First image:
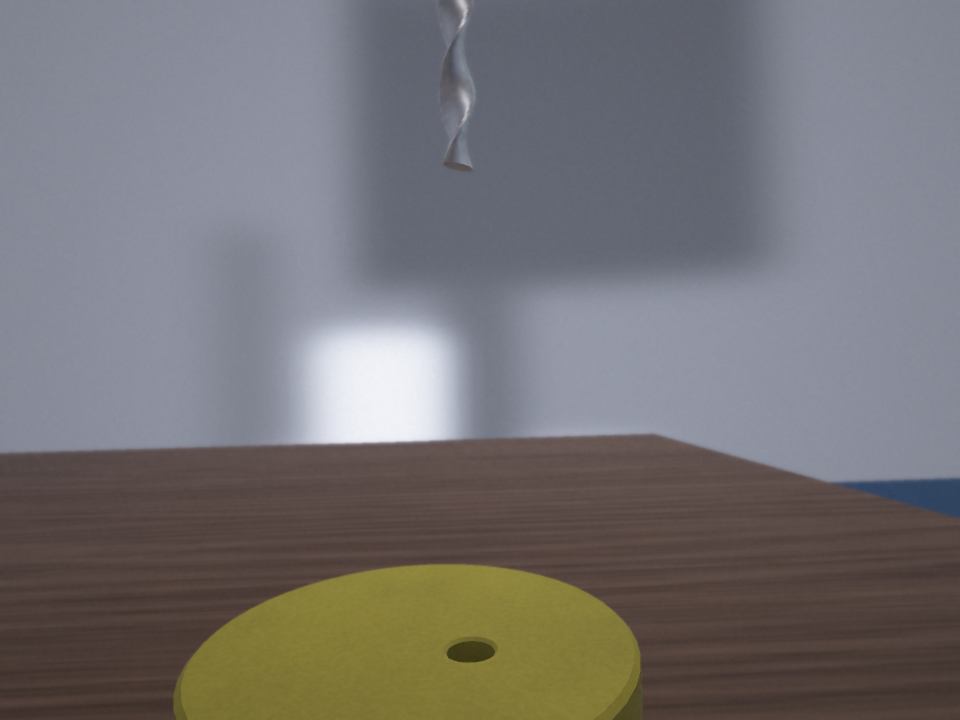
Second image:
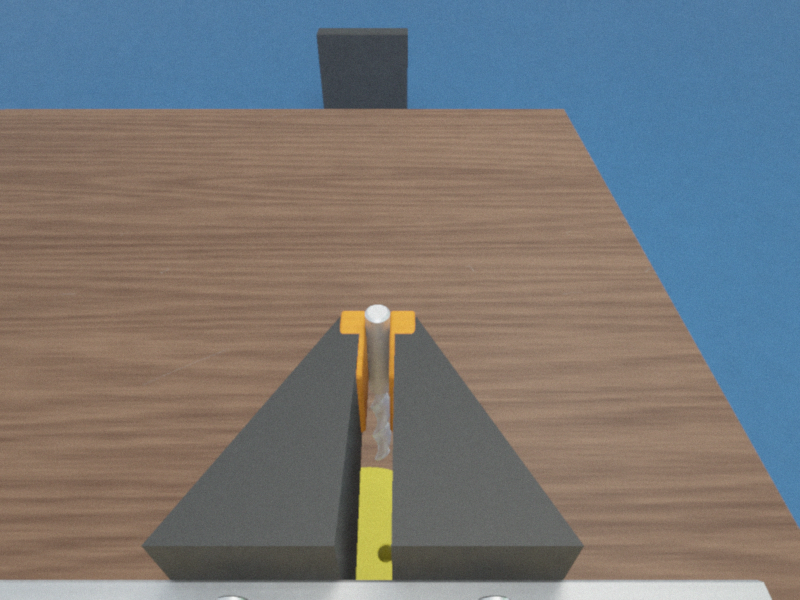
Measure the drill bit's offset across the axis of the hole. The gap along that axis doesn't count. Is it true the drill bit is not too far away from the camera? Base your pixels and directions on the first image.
No

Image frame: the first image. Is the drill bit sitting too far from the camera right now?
Yes

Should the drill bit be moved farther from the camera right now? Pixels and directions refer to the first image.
No
